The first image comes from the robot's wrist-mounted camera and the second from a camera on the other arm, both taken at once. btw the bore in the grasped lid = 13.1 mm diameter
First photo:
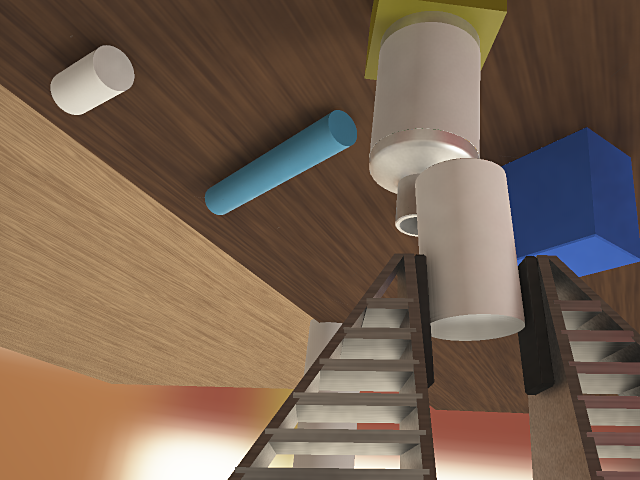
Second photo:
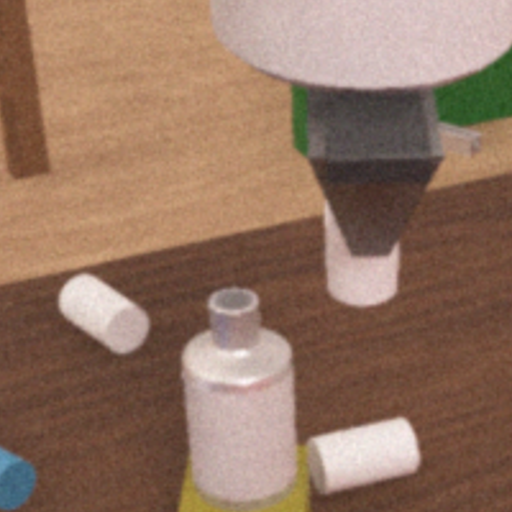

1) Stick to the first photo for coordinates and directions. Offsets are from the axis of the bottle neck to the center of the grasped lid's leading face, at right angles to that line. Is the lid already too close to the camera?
Yes

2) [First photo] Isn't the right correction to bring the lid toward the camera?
No

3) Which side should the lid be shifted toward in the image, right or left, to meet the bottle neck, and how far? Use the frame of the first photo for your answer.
Left, 8.2 mm

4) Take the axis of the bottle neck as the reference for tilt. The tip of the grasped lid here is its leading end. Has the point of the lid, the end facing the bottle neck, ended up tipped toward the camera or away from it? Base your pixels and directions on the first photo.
Toward the camera

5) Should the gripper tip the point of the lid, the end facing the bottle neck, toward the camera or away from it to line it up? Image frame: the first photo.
Away from it

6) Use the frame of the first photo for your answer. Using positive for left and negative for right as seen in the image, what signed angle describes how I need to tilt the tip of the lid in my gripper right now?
-6°

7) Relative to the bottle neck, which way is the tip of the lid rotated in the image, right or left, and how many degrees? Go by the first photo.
Left, 6 degrees
